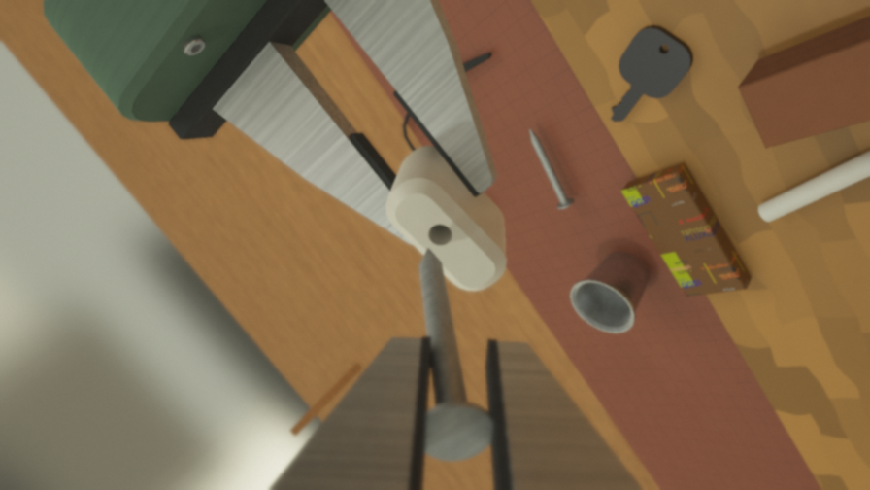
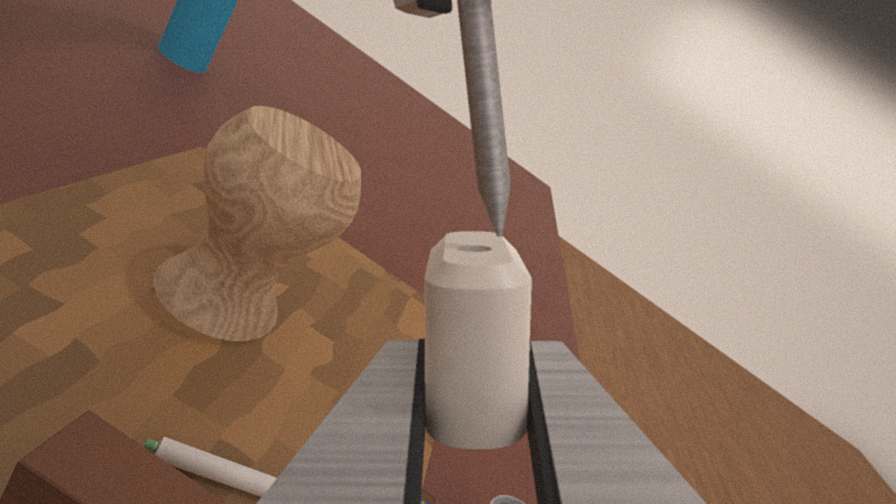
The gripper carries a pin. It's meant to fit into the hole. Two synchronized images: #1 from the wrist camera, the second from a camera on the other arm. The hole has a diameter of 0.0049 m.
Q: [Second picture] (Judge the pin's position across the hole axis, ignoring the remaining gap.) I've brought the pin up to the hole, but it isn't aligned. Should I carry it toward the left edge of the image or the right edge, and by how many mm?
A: The left edge, 3 mm
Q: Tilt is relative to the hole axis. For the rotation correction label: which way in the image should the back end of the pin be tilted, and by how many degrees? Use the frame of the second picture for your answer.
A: Right, 7°
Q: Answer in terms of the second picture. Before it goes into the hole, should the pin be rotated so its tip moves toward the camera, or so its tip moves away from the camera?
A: It should be rotated so its tip moves away from the camera.
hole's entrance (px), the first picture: x=440, y=235
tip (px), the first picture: x=428, y=249
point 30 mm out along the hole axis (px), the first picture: x=424, y=323
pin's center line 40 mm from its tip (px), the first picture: x=449, y=390
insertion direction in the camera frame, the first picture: [0.09, -0.48, 0.87]
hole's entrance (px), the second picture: x=474, y=248
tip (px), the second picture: x=499, y=236
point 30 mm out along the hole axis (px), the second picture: x=476, y=15
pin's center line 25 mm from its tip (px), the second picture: x=479, y=50
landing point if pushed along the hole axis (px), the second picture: x=499, y=248
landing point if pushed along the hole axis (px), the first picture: x=429, y=245
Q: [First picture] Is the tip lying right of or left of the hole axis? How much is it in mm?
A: left, 2 mm
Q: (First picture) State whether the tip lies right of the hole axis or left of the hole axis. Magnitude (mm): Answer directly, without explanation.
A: left, 2 mm
